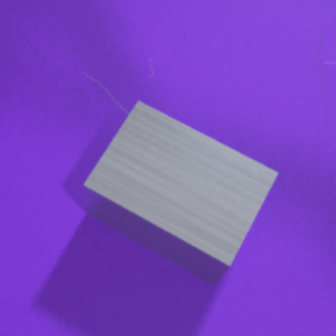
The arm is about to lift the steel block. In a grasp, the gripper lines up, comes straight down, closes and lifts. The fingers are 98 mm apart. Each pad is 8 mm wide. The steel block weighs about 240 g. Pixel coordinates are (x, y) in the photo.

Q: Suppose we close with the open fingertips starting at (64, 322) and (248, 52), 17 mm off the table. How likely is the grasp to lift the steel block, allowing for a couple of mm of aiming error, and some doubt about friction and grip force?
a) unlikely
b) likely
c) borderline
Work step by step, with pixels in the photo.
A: Way in: clear.
The fingers overlap it by 6 mm from their tips.
Width at the pads: 29 mm
Once gripped, the pads press on it head-on.
Weight: about 240 g
Center of mass: (177, 194), 5 mm horizontally from the middle of where it's gripped
The pads can hold that.
Answer: b
